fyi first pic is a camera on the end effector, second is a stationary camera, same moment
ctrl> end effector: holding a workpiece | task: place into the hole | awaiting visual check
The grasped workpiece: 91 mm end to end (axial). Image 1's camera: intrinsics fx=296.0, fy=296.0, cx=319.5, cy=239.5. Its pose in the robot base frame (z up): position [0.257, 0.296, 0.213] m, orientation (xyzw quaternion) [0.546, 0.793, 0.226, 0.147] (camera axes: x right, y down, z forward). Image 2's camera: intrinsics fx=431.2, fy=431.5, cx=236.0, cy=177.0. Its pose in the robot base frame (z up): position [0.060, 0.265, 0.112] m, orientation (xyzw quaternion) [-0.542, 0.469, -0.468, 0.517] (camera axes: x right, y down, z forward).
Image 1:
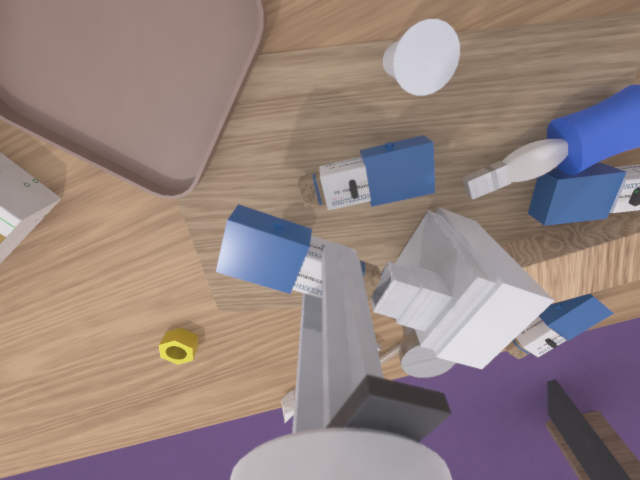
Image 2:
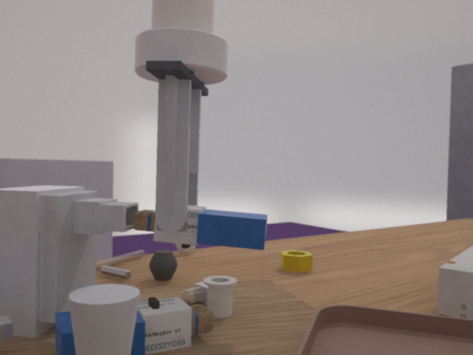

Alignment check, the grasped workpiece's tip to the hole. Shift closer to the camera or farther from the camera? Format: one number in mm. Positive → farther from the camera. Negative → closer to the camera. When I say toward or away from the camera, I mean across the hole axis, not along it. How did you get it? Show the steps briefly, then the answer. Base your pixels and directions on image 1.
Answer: Image 1: tip at (373, 284), hole at (380, 286)
Image 2: tip at (137, 219), hole at (132, 216)
Let g be the gap along the axis, d the offset away from image 1's camera, and s the offset downward in image 1
s ≈ 0.1 mm
In image 1 it looks 4.3 mm out along the axis: 0.91 g + 0.42 d = 4.3
In image 2 it looks 1.7 mm across the axis (down is positive): 0.74 d - 0.67 s = 1.7
Solving: g = 3.6 mm, d = 2.4 mm
So: -2.4

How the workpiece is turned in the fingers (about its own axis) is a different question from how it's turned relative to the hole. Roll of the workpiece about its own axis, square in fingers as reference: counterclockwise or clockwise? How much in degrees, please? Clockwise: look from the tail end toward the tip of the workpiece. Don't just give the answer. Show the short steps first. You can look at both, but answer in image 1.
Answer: Across its tip, its midline runs from (366, 295) to (380, 272)
Square in the fingers, that would run from (366, 295) to (380, 272)
So it's rolled about 0°
So: 0 degrees

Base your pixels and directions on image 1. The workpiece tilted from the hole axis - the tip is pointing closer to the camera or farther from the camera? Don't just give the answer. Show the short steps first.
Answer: If it were straight, the workpiece would be seen about 66° from end-on
It's seen about 70° from end-on
Its tail end leans 70 - 66 = 4° farther from the camera, so its tip points closer to the camera
So: closer
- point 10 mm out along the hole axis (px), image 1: (365, 281)
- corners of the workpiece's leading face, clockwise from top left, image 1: (379, 267), (381, 279), (367, 302), (365, 289)
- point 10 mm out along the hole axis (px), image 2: (145, 217)
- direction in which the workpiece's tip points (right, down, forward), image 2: [-0.99, -0.08, 0.10]
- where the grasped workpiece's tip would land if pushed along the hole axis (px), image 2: (132, 219)
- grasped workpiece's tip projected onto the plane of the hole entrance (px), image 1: (378, 286)
